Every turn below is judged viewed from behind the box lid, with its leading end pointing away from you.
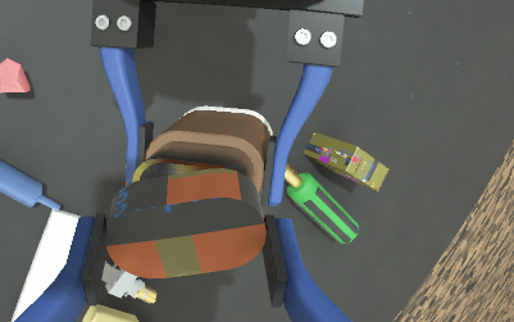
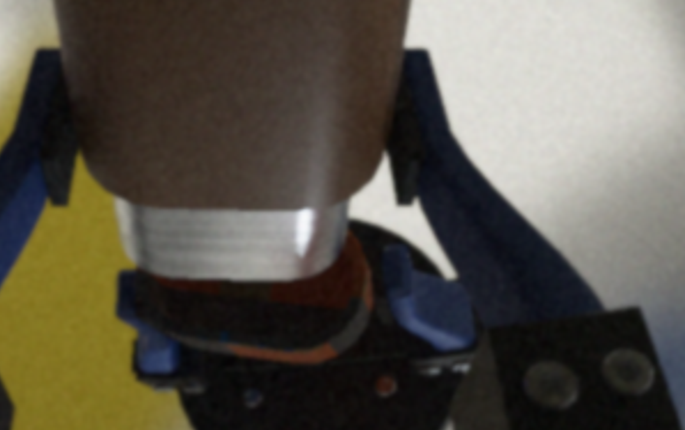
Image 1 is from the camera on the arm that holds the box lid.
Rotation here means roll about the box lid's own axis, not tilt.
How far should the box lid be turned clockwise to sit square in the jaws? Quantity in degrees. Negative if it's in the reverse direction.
12
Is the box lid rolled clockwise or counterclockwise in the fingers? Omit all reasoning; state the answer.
counterclockwise
